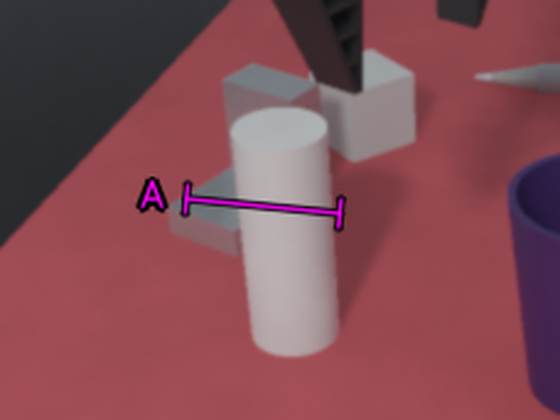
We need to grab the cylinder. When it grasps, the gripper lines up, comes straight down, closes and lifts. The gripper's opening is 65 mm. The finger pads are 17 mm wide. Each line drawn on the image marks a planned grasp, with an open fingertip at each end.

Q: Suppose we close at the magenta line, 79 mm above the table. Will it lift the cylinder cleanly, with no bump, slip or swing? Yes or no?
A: No
